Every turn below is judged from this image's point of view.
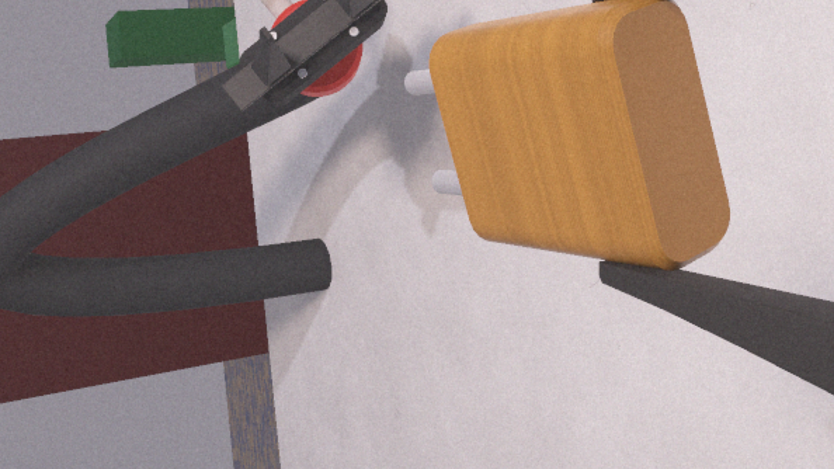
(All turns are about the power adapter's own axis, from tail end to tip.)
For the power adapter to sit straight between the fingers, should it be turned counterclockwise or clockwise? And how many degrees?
Clockwise, 16°
